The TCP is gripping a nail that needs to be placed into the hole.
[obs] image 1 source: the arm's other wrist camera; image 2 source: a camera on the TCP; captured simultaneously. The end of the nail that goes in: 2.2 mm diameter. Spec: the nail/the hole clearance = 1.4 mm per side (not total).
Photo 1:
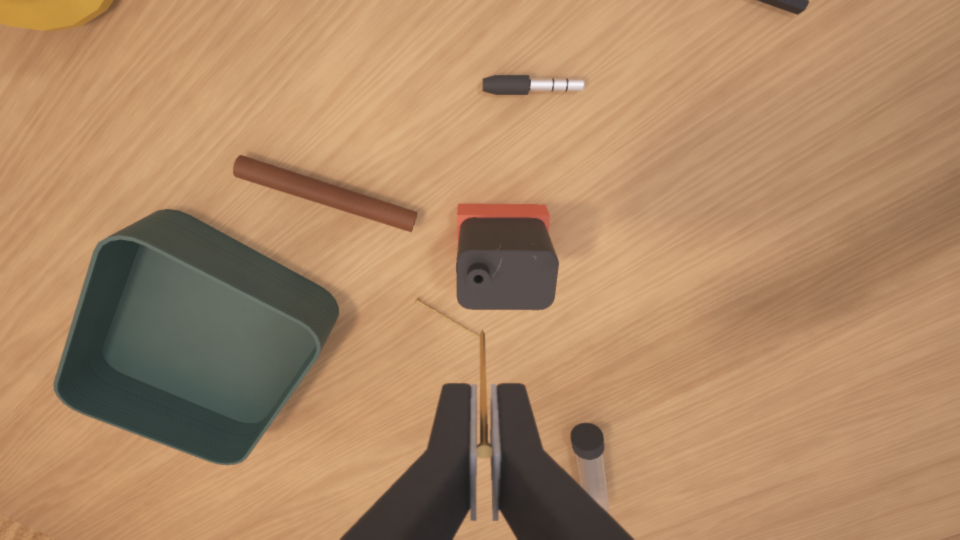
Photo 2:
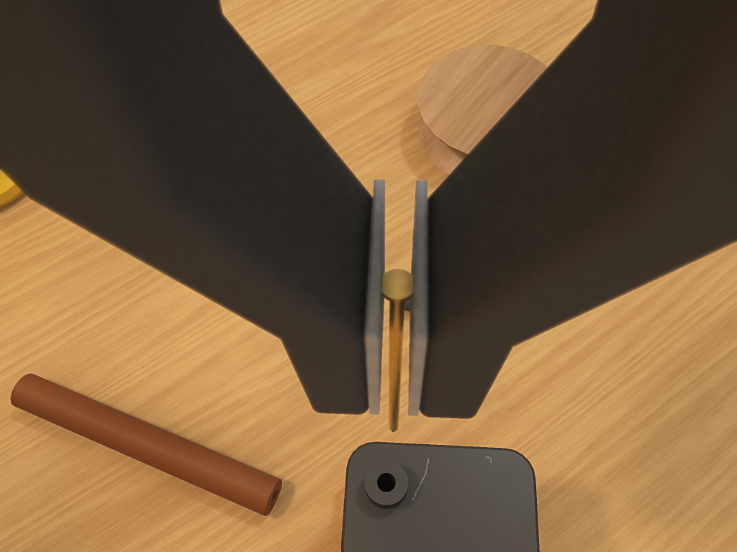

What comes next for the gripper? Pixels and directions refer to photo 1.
Tilt the nail's back end 5.6 degrees to the far side, pivoting on its tip. Shift the nail 1.5 mm left and 2.8 mm to the far side. Then push it straight in.
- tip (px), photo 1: (482, 330)
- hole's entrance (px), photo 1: (478, 279)
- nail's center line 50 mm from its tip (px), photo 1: (483, 425)
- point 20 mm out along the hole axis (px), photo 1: (478, 301)
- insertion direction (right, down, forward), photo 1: [0.00, -0.49, 0.87]
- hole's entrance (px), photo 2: (386, 482)
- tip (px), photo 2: (393, 431)
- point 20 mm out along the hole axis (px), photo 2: (386, 467)
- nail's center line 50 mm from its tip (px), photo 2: (396, 317)
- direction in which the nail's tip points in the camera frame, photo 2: [0.02, 0.54, 0.84]
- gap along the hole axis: 44.0 mm
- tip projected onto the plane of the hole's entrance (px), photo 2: (392, 471)
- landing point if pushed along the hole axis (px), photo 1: (481, 274)
